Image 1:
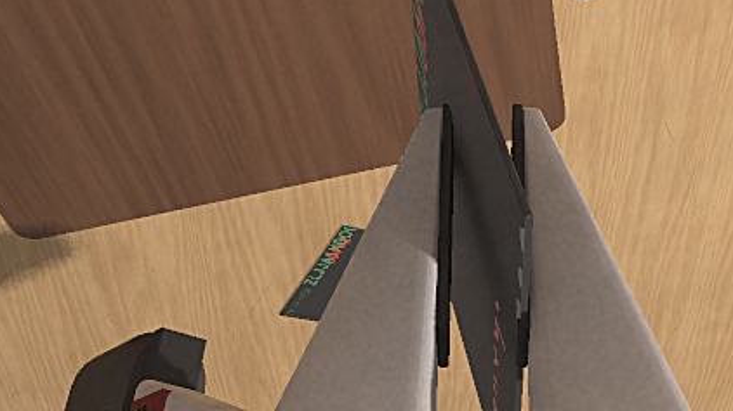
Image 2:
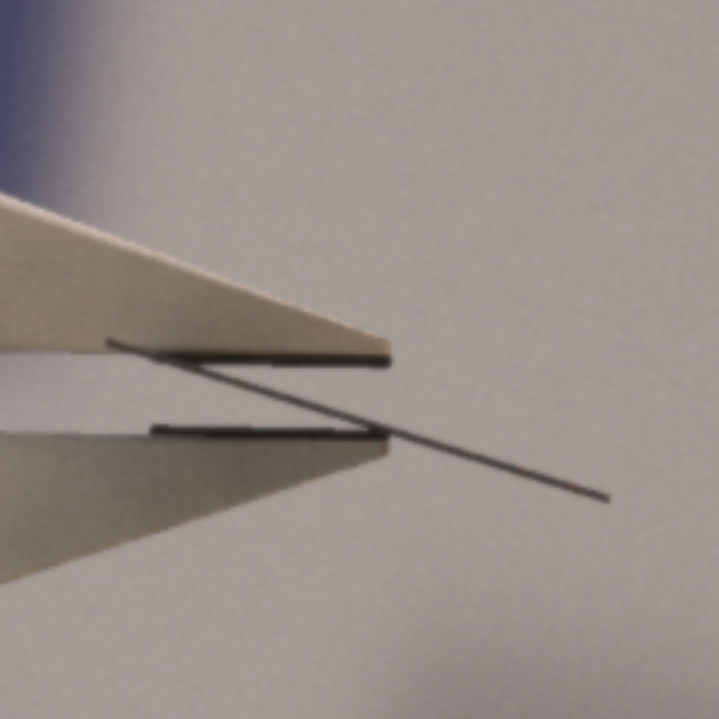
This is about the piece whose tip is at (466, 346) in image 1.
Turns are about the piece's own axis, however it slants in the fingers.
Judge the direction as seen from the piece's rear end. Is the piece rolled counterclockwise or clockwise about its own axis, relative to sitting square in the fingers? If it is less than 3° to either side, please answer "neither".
Counterclockwise
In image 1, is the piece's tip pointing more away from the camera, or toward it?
Away
